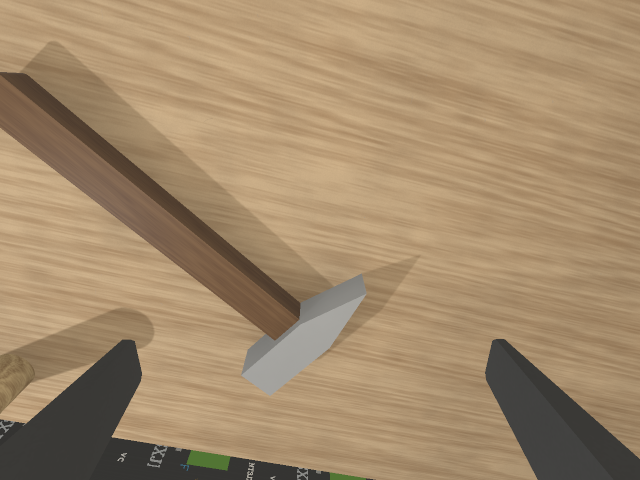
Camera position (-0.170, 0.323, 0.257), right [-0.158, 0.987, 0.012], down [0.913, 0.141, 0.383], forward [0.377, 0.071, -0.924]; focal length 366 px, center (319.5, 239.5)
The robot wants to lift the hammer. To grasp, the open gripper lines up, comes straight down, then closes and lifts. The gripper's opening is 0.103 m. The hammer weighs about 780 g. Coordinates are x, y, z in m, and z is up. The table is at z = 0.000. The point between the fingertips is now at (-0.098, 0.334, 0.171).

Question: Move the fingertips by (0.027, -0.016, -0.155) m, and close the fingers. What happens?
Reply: A finger hits the hammer on the way in.

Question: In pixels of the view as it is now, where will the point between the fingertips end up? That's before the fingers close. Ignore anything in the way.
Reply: (286, 237)

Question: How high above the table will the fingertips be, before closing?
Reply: 0.016 m
